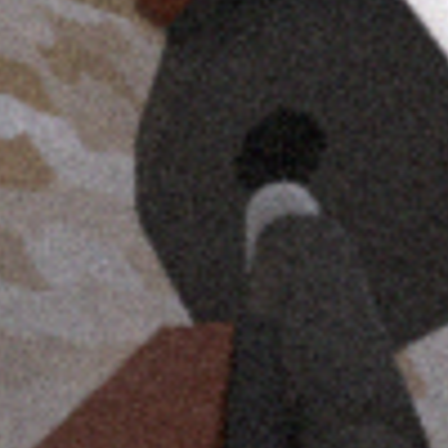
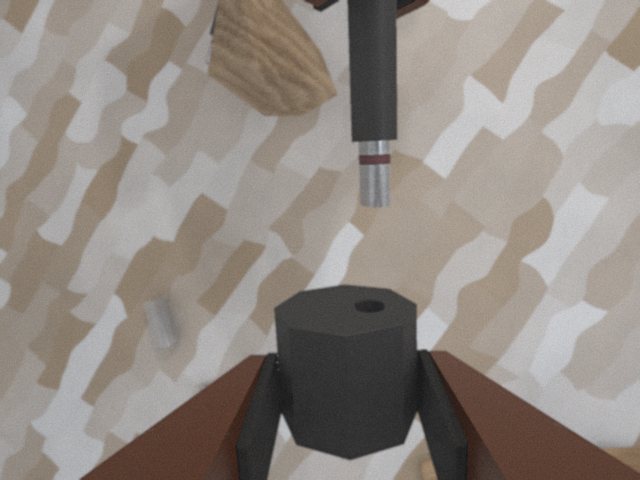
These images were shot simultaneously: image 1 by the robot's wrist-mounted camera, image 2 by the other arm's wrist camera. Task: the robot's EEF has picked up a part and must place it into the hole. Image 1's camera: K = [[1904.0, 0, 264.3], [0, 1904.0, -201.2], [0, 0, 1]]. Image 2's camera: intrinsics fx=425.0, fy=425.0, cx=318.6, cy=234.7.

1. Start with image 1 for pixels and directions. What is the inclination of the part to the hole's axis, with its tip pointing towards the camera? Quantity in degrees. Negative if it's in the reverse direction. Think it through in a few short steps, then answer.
If it were straight, the part would be seen about 18° from end-on
It's seen about 18° from end-on
Its tail end leans 18 - 18 = 0°
=> 0
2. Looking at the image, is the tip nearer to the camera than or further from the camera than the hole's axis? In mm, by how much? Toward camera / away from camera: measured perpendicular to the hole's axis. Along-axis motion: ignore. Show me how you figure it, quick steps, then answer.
Image 1: tip at (281, 229), hole at (280, 155)
Image 2: tip at (375, 205), hole at (369, 305)
Let g be the gap along the axis, d the offset away from image 1's camera, and s the offset to the right in image 1
s ≈ -1.5 mm
In image 1 it looks 5.4 mm out along the axis: 0.28 g + 0.96 d + 0.01 s = 5.4
In image 2 it looks 22.7 mm out along the axis: 0.94 g + 0.18 d - 0.3 s = 22.7
Solving: g = 23.9 mm, d = -1.3 mm
=> Nearer, 1.3 mm
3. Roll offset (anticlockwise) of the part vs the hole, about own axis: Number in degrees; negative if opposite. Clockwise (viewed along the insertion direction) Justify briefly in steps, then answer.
Across its tip, its midline runs from (245, 227) to (317, 230)
Matched to the hole, that would run from (253, 206) to (309, 251)
So it's rolled about 37° anticlockwise
=> +37
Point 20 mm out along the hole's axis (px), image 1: (299, 225)
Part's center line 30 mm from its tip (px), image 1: (324, 375)
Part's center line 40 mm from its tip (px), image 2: (371, 16)
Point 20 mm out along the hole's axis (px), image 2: (367, 223)
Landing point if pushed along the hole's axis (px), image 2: (377, 304)
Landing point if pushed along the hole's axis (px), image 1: (260, 145)
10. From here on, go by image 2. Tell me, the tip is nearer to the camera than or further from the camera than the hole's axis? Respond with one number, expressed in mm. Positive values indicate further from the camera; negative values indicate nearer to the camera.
+0.5
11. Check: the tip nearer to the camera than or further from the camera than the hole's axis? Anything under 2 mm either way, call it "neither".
neither
